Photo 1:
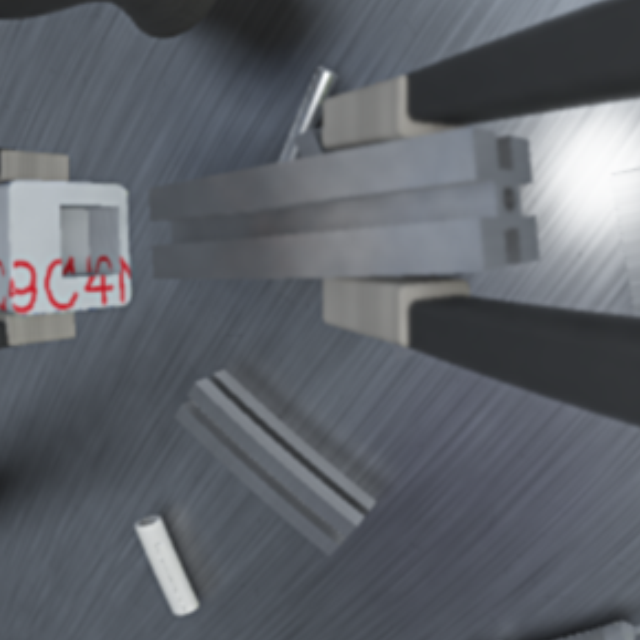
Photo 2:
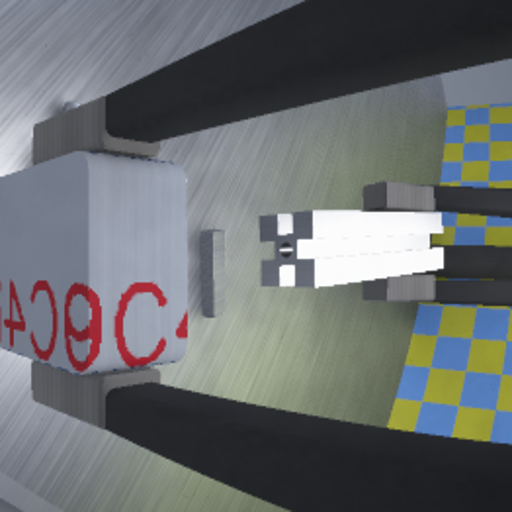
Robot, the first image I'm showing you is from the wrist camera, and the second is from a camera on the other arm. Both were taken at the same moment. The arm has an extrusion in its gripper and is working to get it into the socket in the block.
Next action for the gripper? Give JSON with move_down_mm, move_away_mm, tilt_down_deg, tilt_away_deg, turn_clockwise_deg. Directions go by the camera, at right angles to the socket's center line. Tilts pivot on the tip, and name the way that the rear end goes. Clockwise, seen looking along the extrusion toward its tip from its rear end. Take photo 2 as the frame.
{"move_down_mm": 1.4, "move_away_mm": 5.7, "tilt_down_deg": 2, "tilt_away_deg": 3, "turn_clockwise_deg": 0}
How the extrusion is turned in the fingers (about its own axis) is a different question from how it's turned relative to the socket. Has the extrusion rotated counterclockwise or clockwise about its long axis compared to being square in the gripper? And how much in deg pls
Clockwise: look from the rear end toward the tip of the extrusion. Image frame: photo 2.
0 degrees
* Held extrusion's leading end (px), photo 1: x=186, y=232
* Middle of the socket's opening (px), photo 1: x=90, y=240
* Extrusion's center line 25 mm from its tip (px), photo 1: x=258, y=225
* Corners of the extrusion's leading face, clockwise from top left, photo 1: x=148, y=188, x=217, y=190, x=223, y=273, x=153, y=279
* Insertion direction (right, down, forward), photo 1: [-0.84, 0.09, 0.53]
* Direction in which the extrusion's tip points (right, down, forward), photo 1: [-0.82, 0.12, 0.56]
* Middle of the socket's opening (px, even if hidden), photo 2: x=108, y=255
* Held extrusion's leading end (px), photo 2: x=286, y=250
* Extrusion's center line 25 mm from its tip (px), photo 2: x=338, y=247
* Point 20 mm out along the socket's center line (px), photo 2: x=177, y=255
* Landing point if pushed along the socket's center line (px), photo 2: x=122, y=249
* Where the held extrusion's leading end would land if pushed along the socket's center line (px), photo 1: x=74, y=236
